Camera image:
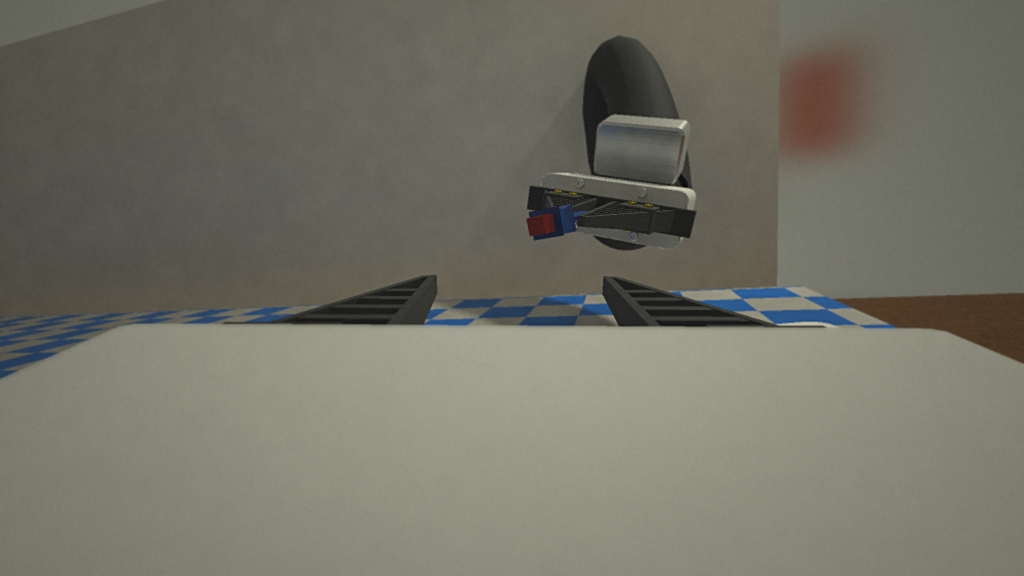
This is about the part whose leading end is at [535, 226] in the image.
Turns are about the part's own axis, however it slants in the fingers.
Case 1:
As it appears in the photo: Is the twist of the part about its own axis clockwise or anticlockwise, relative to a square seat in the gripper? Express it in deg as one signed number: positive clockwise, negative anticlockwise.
-20
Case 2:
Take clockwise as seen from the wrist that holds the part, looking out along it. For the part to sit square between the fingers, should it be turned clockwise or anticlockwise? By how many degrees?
anticlockwise, 20 degrees
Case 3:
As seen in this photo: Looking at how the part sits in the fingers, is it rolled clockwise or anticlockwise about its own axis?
anticlockwise
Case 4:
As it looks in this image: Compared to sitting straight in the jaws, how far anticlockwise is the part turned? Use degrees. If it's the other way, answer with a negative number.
+20
